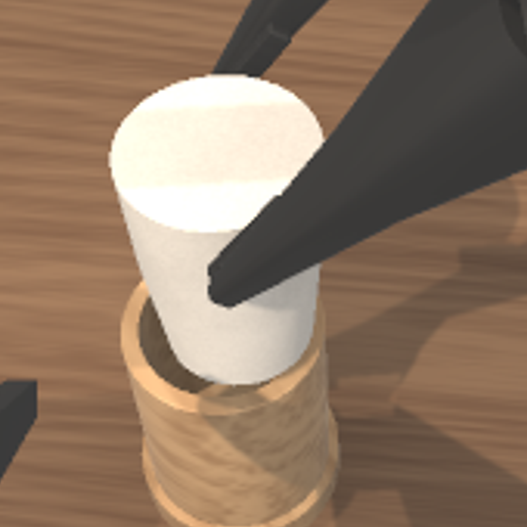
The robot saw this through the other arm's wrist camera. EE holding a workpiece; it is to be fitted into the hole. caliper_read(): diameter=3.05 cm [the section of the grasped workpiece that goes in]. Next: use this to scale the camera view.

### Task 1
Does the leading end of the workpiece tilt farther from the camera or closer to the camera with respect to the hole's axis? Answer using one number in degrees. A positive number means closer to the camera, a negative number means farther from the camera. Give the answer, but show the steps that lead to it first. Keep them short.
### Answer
If it were straight, the workpiece would be seen about 34° from end-on
It's seen about 36° from end-on
Its tail end leans 36 - 34 = 2° farther from the camera, so its leading end points closer to the camera
=> 2

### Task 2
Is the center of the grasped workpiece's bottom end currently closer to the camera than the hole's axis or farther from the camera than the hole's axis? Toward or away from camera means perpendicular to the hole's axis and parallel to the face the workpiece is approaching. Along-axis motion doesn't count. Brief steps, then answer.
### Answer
Leading end at (240, 323), hole at (222, 323)
Gap along the axis ≈ 4.5 mm
Pushed straight in, it lands at (242, 337)
Its miss has a component of 16.3 px closer to the camera
Scale that way ≈ 4.62 px/mm
Offset = 16.3 / 4.62 = 3.5 mm
=> closer

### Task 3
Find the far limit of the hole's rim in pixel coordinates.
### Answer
(213, 256)

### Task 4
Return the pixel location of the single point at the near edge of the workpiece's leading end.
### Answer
(249, 384)

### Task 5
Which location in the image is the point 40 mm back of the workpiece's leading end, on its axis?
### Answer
(220, 171)

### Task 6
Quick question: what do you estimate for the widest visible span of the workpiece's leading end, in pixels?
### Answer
146 px

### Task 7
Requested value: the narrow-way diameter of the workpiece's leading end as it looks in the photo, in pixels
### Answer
118 px

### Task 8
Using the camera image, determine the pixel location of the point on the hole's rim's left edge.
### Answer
(138, 335)

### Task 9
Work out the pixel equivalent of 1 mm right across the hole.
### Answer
5.5

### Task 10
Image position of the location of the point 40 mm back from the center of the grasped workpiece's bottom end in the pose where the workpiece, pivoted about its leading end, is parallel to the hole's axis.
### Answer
(222, 179)
